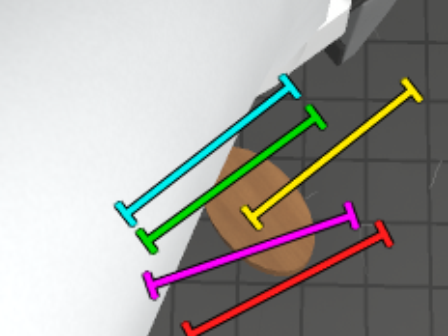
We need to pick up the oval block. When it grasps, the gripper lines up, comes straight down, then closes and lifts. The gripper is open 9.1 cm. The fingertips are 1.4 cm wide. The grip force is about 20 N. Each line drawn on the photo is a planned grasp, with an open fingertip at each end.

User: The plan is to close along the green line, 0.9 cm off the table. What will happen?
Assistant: It's held firmly, and lifts cleanly.
